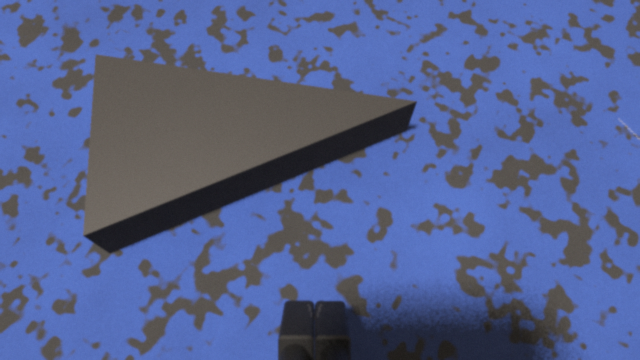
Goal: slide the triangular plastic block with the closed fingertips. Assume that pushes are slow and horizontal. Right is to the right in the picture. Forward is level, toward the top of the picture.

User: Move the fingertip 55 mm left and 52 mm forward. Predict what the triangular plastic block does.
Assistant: It slides, and turns clockwise by about 40° (seen from above).
